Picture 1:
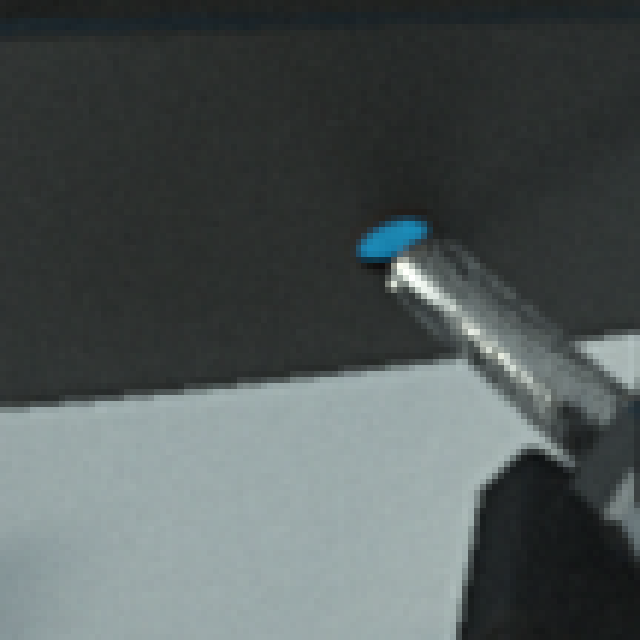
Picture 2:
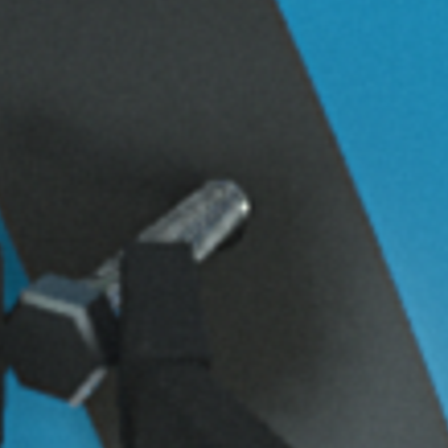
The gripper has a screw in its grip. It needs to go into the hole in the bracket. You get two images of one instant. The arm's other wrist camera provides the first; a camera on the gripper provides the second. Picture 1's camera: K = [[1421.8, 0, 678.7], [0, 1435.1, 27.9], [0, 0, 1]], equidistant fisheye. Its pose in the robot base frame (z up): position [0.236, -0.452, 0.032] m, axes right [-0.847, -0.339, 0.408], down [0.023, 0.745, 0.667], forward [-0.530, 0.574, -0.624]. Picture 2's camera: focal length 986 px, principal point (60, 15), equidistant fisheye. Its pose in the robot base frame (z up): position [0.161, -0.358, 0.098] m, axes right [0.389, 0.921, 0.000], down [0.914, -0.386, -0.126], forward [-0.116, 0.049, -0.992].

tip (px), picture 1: (425, 270)
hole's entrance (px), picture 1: (395, 248)
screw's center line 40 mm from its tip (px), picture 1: (596, 421)
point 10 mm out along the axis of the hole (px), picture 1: (424, 323)
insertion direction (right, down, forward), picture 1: [-0.41, -0.67, 0.62]
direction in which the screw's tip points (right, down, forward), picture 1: [-0.50, -0.17, 0.85]
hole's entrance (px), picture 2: (219, 224)
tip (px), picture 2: (223, 203)
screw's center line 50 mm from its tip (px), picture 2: (71, 331)
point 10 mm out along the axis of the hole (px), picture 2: (230, 230)
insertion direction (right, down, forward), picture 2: [0.00, 0.13, 0.99]
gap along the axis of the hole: 2 mm
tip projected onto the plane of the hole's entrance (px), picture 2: (221, 202)
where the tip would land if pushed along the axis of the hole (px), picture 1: (419, 255)
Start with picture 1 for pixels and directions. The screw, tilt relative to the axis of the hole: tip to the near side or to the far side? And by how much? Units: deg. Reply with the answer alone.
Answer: far side, 30.3°
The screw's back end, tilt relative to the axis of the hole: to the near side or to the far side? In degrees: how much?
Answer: near side, 30.3°
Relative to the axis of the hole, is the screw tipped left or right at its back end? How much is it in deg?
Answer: right, 11.9°
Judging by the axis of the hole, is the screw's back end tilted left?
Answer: no
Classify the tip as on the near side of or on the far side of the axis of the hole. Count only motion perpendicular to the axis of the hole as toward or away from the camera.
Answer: far side
